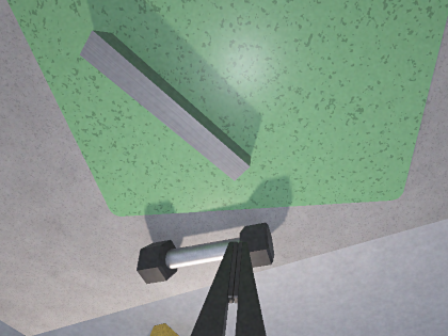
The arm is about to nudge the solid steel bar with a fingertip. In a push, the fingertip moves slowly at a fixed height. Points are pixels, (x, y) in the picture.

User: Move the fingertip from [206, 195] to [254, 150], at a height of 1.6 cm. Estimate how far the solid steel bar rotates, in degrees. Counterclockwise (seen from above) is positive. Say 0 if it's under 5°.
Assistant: 21
